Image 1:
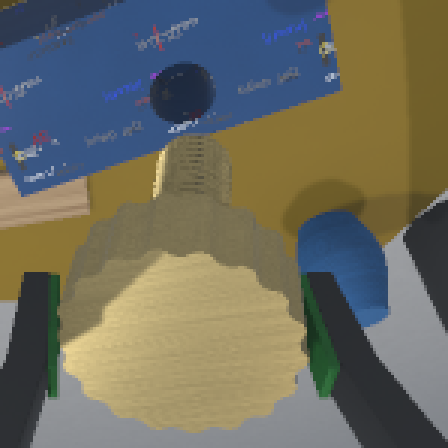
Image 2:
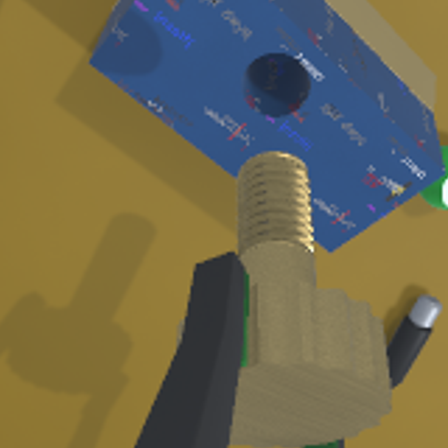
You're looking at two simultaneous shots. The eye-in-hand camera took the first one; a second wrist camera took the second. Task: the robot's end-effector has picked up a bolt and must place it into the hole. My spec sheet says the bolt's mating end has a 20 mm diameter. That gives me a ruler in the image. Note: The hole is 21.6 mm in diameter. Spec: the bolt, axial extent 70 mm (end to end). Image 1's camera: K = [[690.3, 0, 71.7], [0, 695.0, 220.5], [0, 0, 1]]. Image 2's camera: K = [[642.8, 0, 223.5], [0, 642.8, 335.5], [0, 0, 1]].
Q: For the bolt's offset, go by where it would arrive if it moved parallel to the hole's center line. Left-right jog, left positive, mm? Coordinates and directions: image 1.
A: -2.3 mm
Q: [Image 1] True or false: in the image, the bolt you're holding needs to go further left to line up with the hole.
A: False
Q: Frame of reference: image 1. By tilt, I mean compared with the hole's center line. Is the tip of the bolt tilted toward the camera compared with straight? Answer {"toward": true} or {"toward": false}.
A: {"toward": false}
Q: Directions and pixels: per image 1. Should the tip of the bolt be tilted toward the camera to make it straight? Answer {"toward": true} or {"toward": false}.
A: {"toward": true}
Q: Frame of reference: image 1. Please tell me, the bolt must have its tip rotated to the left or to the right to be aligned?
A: To the left.
